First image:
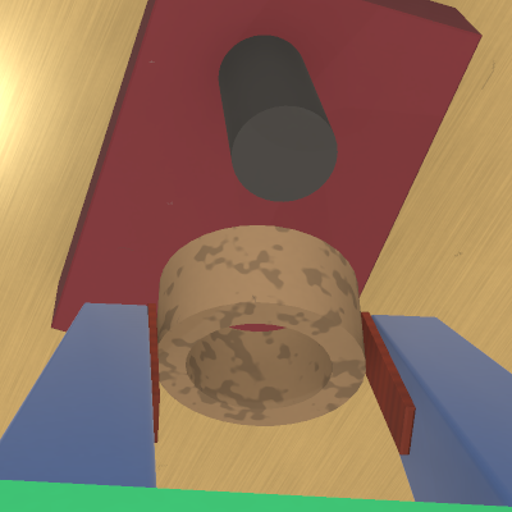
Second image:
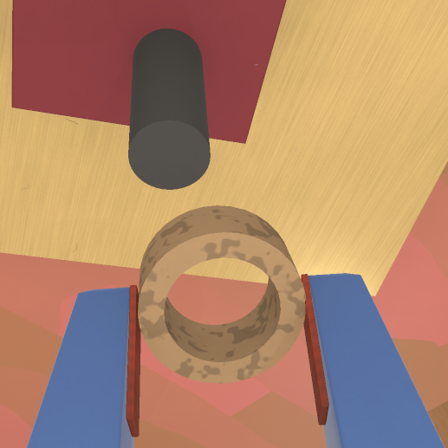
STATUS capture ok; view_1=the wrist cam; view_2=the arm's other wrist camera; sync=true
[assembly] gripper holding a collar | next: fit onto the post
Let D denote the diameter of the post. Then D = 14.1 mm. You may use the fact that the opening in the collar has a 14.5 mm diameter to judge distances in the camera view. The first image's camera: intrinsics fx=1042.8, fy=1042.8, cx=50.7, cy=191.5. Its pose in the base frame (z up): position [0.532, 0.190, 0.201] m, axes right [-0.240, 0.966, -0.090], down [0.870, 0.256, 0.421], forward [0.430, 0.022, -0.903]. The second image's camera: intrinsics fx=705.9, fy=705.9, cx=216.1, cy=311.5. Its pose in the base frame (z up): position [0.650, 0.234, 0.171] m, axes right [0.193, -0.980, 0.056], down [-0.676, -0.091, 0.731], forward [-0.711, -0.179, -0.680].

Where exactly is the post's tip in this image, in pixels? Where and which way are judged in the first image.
[284, 154]

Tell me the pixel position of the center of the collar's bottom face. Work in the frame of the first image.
[256, 290]

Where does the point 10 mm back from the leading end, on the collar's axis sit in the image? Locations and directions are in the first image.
[257, 366]

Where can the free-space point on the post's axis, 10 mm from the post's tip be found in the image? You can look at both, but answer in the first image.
[293, 185]

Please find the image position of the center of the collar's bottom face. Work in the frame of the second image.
[216, 278]

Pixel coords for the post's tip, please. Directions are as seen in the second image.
[169, 156]

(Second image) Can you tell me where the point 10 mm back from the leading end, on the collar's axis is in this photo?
[222, 310]

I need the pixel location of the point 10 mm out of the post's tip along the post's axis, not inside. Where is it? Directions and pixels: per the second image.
[170, 192]

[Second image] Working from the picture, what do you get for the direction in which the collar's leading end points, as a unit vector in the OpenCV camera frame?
[-0.08, -0.45, 0.89]

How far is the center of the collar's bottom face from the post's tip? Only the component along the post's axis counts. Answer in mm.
32.7 mm

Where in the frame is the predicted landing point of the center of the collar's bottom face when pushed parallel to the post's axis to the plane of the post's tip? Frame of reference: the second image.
[205, 142]

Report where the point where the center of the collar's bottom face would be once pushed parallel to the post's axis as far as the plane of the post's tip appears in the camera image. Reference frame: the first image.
[235, 168]

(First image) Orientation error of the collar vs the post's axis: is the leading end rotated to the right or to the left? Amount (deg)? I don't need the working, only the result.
Right, 8°

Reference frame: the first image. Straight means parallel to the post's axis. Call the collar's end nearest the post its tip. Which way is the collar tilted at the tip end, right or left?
Right

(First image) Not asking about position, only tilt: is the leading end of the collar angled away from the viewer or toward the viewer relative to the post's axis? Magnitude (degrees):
Toward, 19°

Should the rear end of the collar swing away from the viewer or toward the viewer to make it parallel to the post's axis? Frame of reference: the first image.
Toward

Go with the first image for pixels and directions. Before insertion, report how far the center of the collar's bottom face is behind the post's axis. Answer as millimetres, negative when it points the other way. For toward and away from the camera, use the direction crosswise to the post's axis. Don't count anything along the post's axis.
0.4

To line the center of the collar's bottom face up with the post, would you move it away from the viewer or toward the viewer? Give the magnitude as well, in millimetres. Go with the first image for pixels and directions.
Toward, 0.4 mm

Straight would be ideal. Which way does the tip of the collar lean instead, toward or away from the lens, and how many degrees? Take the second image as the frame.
Away from the lens, 20°

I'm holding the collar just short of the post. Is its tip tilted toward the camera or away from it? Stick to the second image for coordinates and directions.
Away from the camera.
